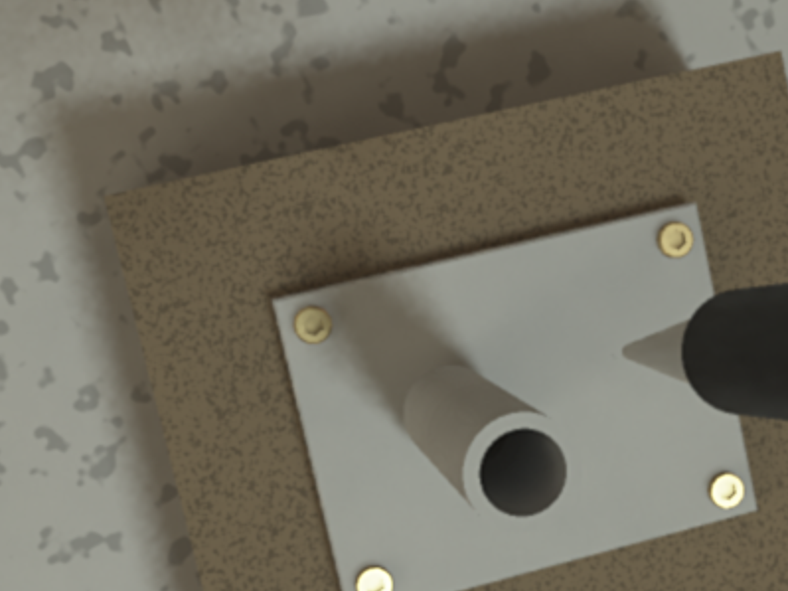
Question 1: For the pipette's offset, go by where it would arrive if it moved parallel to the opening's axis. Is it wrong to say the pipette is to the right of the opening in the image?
No

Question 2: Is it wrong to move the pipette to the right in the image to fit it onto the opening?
Yes

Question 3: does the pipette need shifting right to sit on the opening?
no

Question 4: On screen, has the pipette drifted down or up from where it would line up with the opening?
Up

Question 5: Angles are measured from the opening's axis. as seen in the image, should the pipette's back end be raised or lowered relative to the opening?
it should be lowered.

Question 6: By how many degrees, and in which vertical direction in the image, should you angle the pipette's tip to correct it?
5.3° up
